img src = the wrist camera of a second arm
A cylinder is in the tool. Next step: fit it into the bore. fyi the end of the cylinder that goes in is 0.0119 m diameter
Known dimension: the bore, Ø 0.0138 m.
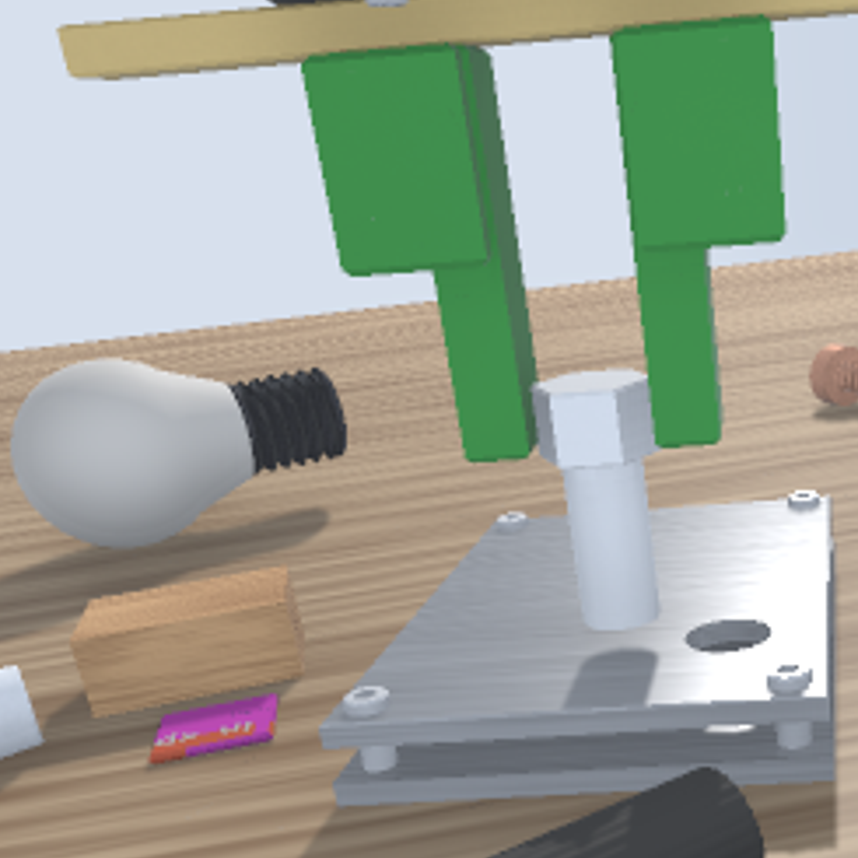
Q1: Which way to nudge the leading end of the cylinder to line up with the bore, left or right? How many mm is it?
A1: 16.0 mm right
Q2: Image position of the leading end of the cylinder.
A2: (622, 615)
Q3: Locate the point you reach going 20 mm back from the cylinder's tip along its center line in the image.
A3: (605, 490)
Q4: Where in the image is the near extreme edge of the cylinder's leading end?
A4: (622, 629)
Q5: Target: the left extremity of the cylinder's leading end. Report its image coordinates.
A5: (583, 619)
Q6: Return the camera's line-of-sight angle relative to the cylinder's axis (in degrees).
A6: 69
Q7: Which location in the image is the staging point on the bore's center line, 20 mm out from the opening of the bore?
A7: (715, 512)
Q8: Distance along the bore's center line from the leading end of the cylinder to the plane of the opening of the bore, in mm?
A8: 5.0 mm
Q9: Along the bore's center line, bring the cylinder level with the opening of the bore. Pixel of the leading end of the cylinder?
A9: (626, 645)
